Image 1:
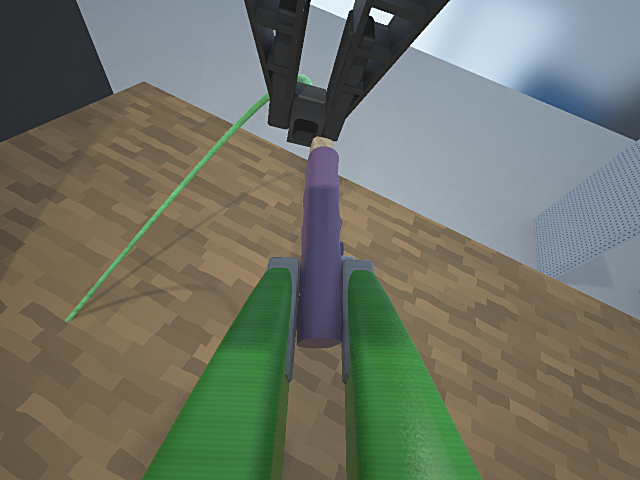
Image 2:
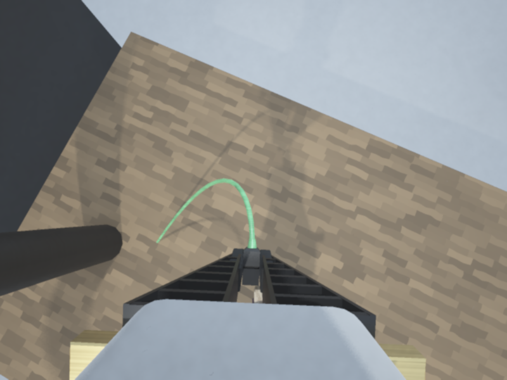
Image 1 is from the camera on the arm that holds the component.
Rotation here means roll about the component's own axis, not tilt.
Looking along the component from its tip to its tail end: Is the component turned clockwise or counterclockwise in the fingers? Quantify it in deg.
counterclockwise, 14.0°
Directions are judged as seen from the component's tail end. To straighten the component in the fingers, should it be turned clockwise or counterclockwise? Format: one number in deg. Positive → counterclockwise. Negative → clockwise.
14.0
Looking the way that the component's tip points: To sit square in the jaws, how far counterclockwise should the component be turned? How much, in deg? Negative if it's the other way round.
14.0
